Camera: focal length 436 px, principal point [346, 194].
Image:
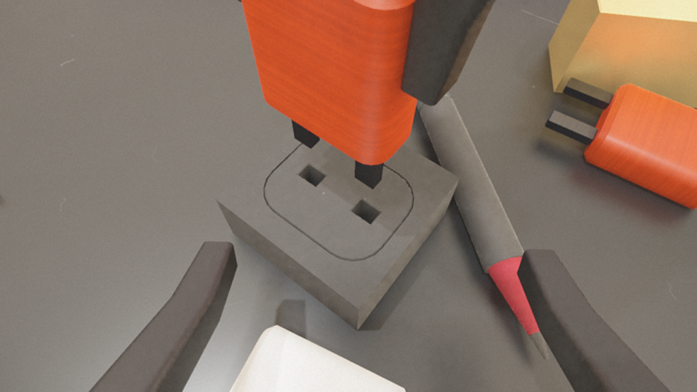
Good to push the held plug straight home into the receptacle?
Yes. It's lined up and straight, so push it straight in.
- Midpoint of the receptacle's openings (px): [338, 192]
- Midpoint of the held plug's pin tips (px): [336, 159]
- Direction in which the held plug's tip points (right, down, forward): [0.00, 0.51, 0.86]
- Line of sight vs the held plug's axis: 35 deg
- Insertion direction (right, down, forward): [0.00, 0.51, 0.86]
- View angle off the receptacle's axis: 31 deg
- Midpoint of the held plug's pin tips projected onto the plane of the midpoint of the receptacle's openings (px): [337, 193]
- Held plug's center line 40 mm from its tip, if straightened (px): [333, 46]
